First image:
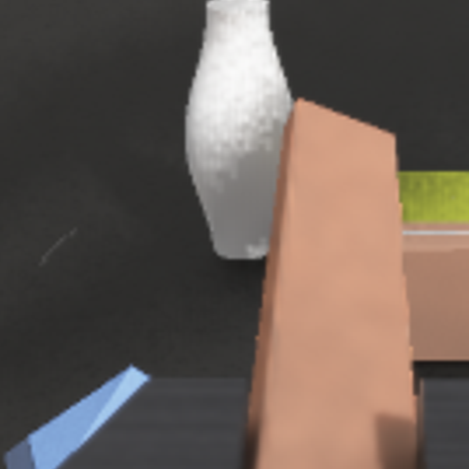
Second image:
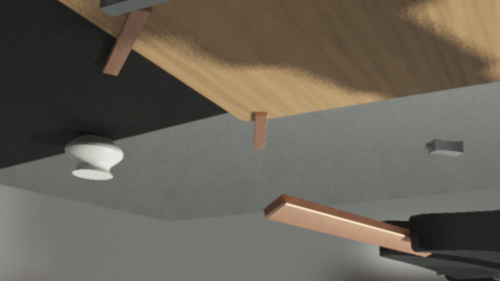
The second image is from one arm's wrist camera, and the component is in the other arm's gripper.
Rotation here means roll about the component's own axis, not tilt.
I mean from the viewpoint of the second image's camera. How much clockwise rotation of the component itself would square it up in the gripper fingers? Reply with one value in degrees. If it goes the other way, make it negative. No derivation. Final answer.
21
